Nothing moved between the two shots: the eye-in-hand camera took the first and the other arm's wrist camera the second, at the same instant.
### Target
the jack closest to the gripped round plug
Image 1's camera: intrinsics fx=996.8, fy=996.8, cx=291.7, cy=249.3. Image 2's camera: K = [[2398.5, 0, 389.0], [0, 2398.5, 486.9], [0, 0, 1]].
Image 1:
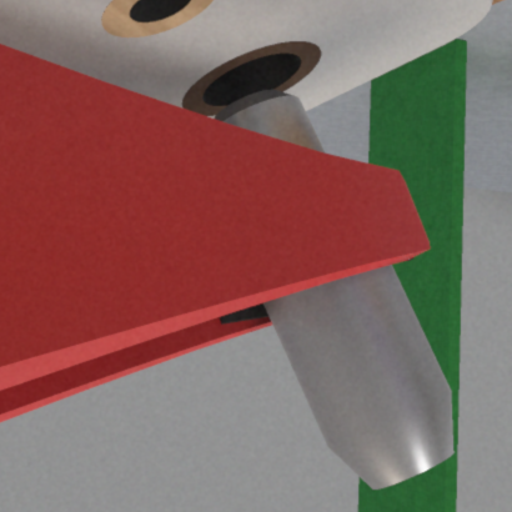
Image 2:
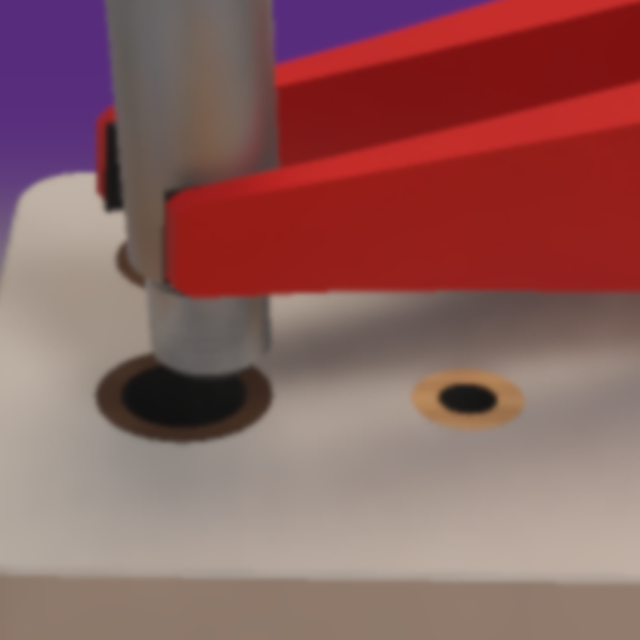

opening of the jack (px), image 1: (252, 80)
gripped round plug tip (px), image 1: (246, 107)
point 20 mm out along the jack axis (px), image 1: (307, 214)
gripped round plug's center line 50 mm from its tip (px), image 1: (408, 460)
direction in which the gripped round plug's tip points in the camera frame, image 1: [-0.41, -0.90, 0.14]
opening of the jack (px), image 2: (184, 394)
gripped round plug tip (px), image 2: (212, 356)
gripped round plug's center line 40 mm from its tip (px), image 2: (191, 31)
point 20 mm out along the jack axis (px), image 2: (181, 239)
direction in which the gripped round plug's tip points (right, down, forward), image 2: [0.01, 0.81, 0.59]
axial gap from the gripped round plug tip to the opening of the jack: 4 mm
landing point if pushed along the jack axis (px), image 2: (212, 387)
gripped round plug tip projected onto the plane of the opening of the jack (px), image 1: (234, 79)

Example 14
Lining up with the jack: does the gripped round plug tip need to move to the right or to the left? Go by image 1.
right

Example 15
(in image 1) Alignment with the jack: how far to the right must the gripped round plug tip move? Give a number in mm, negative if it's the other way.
2

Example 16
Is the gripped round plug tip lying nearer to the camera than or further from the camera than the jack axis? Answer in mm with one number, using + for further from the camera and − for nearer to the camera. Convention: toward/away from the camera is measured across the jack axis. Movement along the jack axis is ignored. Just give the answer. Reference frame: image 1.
-3

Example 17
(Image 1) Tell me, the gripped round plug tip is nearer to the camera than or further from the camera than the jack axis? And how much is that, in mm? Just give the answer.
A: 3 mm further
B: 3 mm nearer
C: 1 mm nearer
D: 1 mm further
B

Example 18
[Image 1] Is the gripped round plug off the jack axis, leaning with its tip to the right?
no

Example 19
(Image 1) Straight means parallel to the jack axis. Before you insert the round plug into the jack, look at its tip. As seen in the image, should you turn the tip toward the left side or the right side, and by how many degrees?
The right side, 2 degrees
